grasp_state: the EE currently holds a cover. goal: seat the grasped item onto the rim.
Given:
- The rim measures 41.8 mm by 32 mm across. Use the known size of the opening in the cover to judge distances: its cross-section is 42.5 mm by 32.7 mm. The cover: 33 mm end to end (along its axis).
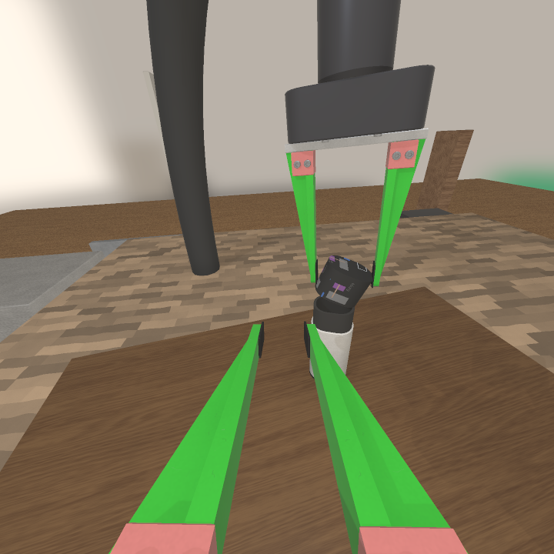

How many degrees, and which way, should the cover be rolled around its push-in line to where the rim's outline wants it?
4.5° clockwise.
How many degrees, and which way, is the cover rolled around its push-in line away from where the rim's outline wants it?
4.5° counterclockwise.
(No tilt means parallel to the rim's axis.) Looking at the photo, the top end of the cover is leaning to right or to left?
right
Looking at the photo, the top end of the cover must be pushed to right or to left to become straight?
left
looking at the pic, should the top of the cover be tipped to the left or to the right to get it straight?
left
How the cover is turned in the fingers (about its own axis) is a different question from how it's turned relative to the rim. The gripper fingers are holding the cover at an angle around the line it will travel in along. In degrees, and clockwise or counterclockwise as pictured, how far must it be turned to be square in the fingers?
4.9 degrees, clockwise
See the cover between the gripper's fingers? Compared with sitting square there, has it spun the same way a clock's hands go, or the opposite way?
It has spun the opposite way to a clock's hands, by 4.9°.
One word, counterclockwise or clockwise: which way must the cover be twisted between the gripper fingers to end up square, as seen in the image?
clockwise
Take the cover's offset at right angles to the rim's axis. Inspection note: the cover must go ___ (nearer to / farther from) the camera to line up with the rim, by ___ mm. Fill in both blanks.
Nearer to, 4.9 mm
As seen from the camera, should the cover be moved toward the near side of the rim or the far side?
near
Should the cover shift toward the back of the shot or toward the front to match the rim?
Toward the front
